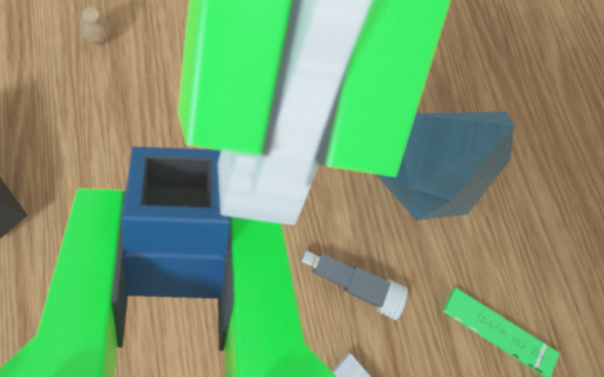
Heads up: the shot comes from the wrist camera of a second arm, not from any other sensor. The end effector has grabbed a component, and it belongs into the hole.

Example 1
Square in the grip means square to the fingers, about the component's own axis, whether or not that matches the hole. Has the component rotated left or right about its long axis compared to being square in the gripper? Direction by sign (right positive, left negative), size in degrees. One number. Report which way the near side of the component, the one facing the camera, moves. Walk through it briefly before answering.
Across its tip, its midline runs from [220, 189] to [287, 199]
Square in the fingers, that would run from [220, 189] to [287, 199]
So it's rolled about 0°
Answer: 0

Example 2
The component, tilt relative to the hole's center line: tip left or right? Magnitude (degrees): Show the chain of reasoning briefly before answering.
Tip at [253, 194]
30 mm back along its center line: [313, 17]
If it were straight, that would be at [281, 22]
The difference has a component of 33.8 px right
At about 8.25 px/mm, that's 33.8 / 8.25 = 4.1 mm
Its tail end leans asin(4.1 / 30) = 8° that way, so its tip points left
Answer: Left, 8 degrees

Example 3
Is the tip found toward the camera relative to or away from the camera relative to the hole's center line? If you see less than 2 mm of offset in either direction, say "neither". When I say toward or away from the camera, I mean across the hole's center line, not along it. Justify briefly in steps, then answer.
Tip at [253, 194], hole at [177, 180]
Gap along the axis ≈ 11.1 mm
Pushed straight in, it lands at [246, 241]
Its miss has a component of 53.0 px toward the camera
Scale that way ≈ 4.38 px/mm
Offset = 53.0 / 4.38 = 12.1 mm
Answer: Toward

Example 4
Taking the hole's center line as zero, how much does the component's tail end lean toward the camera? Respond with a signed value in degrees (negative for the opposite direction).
-5

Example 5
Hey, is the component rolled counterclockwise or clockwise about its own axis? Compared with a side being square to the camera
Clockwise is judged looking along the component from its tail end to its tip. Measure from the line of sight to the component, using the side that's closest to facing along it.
Counterclockwise
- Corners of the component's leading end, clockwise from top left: [219, 167], [282, 177], [292, 224], [221, 214]
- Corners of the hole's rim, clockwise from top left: [147, 156], [209, 159], [210, 206], [142, 204]
